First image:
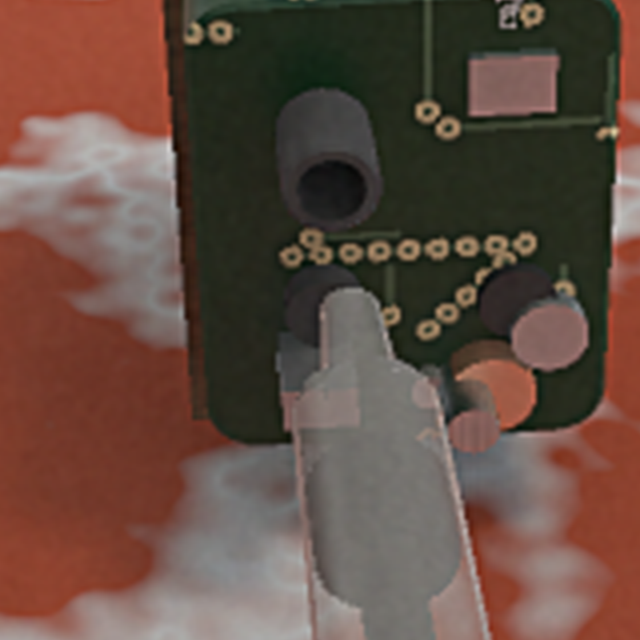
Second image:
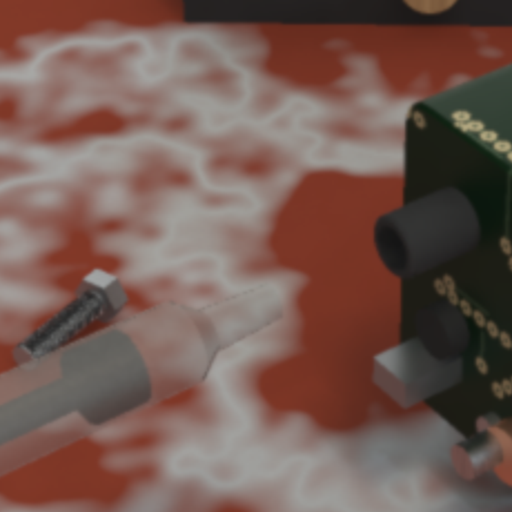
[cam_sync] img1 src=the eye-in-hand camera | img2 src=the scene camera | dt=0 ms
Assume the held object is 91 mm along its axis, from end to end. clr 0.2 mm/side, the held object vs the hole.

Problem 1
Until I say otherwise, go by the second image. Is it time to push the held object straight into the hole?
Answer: Yes. It's lined up and straight, so slide it straight in.
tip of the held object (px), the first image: [350, 312]
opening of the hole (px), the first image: [331, 190]
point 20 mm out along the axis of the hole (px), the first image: [354, 336]
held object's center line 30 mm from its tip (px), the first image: [397, 618]
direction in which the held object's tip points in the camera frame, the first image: [0.00, -0.44, 0.90]
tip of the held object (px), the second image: [272, 301]
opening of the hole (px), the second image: [392, 248]
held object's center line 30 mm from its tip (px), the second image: [39, 407]
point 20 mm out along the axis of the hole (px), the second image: [250, 311]
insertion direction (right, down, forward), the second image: [0.76, -0.33, 0.56]
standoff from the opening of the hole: 0.017 m
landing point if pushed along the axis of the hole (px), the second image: [392, 248]
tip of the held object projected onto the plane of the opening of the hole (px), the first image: [331, 191]
